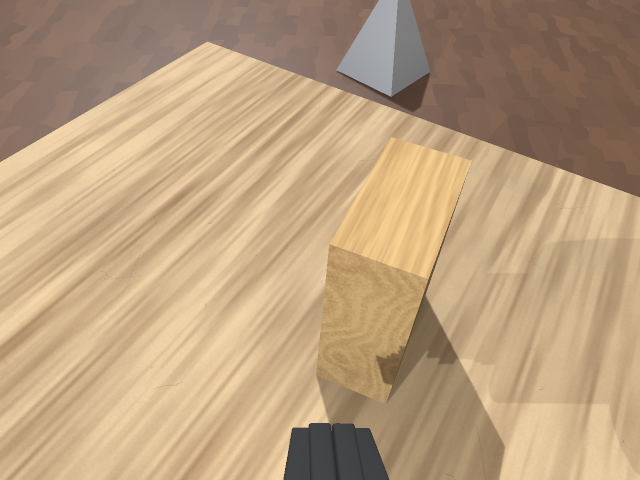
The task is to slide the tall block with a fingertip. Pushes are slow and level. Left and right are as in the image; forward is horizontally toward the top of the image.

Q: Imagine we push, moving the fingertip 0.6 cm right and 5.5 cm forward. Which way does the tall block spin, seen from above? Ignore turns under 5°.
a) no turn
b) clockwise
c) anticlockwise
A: b
